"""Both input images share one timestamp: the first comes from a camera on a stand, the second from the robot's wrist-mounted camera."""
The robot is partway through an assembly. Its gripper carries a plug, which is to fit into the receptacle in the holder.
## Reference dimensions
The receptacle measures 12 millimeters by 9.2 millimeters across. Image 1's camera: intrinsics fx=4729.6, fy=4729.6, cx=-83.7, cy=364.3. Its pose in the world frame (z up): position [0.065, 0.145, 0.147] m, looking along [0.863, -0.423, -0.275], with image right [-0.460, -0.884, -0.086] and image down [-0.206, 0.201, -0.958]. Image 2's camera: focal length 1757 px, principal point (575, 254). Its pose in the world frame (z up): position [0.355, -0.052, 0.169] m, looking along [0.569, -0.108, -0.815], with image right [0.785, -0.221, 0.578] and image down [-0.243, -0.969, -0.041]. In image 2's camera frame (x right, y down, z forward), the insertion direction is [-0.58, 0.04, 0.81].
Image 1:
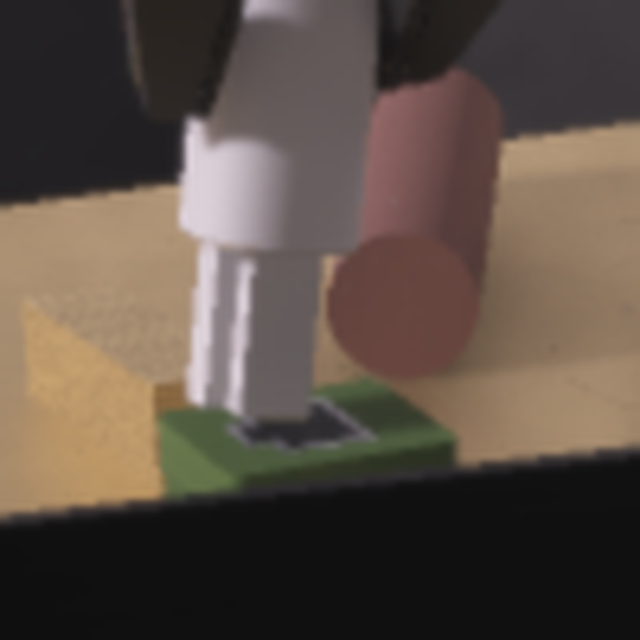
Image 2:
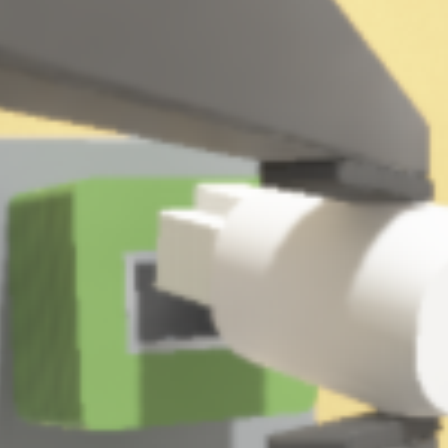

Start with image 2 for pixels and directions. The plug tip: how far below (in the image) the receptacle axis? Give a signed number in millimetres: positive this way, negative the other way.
-4.4

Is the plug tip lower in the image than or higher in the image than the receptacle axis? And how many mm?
4.4 mm higher

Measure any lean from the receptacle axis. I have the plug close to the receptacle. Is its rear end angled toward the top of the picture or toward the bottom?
Bottom

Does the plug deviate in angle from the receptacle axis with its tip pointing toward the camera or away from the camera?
Toward

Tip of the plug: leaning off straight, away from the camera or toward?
Toward

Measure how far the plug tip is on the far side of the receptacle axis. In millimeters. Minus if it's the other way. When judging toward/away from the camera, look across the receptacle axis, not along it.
0.9

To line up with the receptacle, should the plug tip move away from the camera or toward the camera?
Toward

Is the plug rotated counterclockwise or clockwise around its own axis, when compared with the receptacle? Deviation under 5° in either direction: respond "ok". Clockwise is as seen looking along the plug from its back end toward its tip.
ok
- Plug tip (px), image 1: (253, 406)
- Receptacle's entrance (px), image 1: (304, 425)
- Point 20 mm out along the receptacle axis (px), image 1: (290, 211)
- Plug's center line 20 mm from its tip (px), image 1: (273, 186)
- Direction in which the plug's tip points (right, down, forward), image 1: [-0.08, 0.98, 0.16]
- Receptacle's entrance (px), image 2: (200, 299)
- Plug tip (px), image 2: (216, 247)
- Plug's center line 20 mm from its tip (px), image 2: (336, 282)
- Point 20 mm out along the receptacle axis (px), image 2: (301, 294)
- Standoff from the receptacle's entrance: 2.3 mm
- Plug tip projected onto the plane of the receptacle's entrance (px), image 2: (205, 249)
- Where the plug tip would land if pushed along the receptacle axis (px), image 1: (255, 431)
